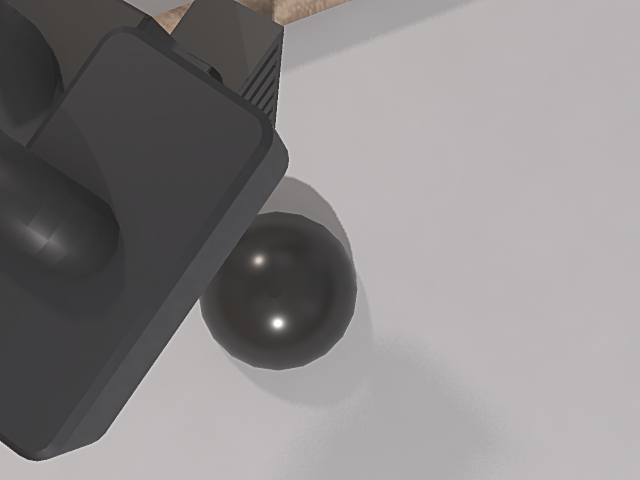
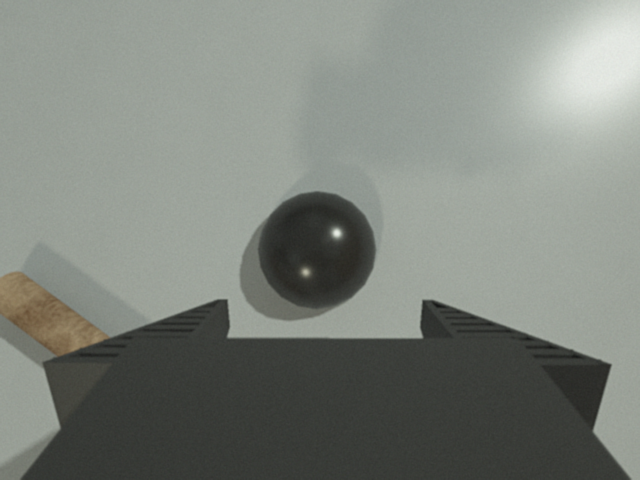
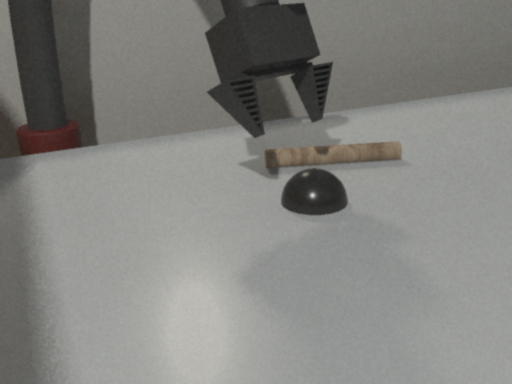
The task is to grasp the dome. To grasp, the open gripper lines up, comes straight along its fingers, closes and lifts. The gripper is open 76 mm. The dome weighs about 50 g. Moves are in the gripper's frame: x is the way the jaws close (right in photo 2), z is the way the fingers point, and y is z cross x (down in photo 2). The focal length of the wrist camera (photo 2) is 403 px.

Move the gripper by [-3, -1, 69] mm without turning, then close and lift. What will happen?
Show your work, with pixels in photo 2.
Open fingertips: [251, 248] and [387, 248]
Their height above the table: 10 mm
Way in: clear.
The fingers overlap it by 25 mm from their tips.
Width at the pads: 64 mm
Once gripped, the pads press on it about 20° from head-on.
Weight: about 50 g
Center of mass: [316, 248]
The pads can hold that.
Answer: It's held firmly, and lifts cleanly.
